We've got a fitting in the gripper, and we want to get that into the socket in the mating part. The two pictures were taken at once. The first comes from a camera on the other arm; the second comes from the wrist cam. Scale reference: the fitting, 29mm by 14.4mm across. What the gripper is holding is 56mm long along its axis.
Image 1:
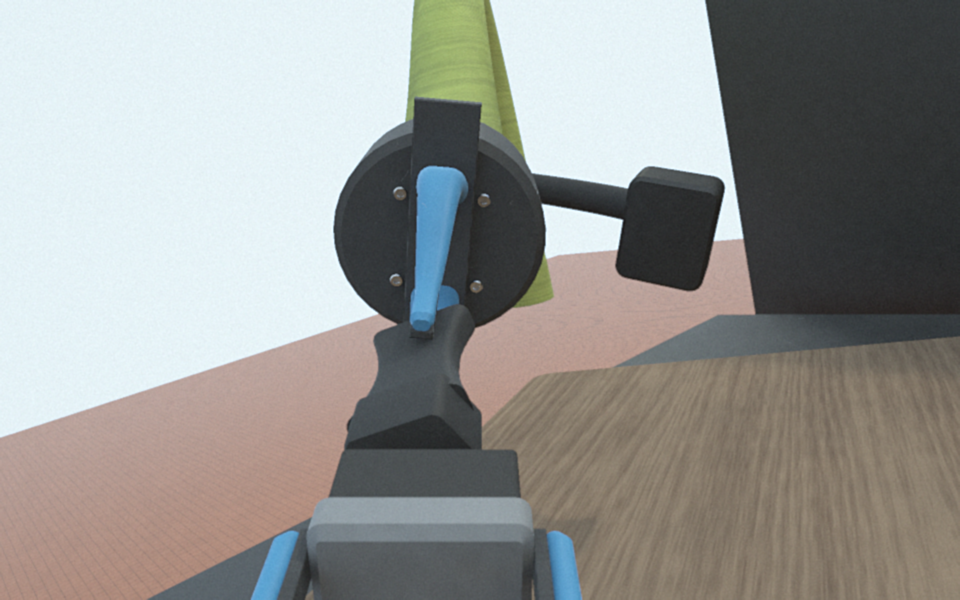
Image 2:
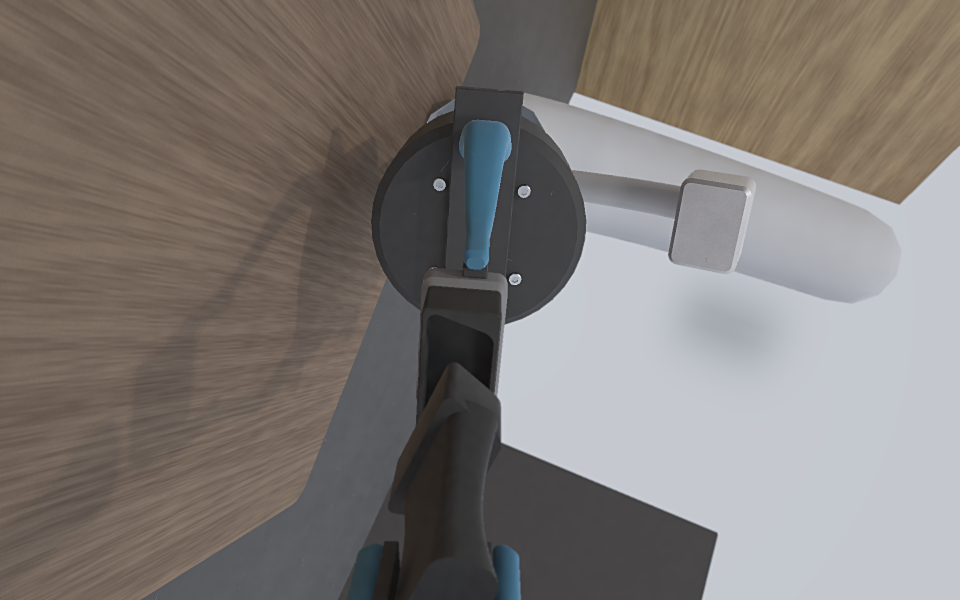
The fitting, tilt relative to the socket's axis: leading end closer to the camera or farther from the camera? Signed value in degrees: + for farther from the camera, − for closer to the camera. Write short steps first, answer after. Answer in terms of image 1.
Leading end at (403, 455)
50 mm back along its center line: (422, 343)
If it were straight, that would be at (422, 343)
The difference has a component of 0.0 px closer to the camera
At about 3.39 px/mm, that's 0.0 / 3.39 = 0.0 mm
Its rear end leans asin(0.0 / 50) = 0° that way
So: 0
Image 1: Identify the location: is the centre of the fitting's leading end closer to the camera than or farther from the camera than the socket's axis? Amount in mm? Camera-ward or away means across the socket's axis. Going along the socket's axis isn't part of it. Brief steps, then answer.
Image 1: leading end at (403, 455), socket at (430, 487)
Image 2: leading end at (452, 424), socket at (457, 377)
Let g be the gap along the axis, d the offset away from image 1's camera, and s the offset to the right in image 1
s ≈ -5.9 mm
In image 1 it looks 5.8 mm out along the axis: 0.61 g - 0.79 d - 0.03 s = 5.8
In image 2 it looks 0.1 mm across the axis (right is positive): -0.99 d - 0.17 s = 0.1
Solving: g = 10.4 mm, d = 0.9 mm
So: farther, 0.9 mm
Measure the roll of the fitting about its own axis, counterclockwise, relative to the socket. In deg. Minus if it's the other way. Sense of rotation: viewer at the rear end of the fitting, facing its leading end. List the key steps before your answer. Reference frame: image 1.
Across its leading end, its midline runs from (342, 475) to (466, 434)
Matched to the socket, that would run from (336, 455) to (471, 455)
So it's rolled about 21° clockwise
So: -21
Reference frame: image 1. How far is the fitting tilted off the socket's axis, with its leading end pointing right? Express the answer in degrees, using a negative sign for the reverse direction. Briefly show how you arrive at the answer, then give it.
Leading end at (403, 455)
50 mm back along its center line: (422, 343)
If it were straight, that would be at (422, 343)
The difference has a component of 0.0 px right
At about 3.79 px/mm, that's 0.0 / 3.79 = 0.0 mm
Its rear end leans asin(0.0 / 50) = 0° that way
So: 0
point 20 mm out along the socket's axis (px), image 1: (436, 428)
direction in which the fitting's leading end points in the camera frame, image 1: [0.00, 0.39, -0.92]
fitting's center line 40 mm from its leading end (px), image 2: (438, 555)
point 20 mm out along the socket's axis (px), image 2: (452, 424)
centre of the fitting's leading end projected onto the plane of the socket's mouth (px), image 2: (455, 400)
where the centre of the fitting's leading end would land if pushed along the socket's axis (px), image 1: (398, 487)
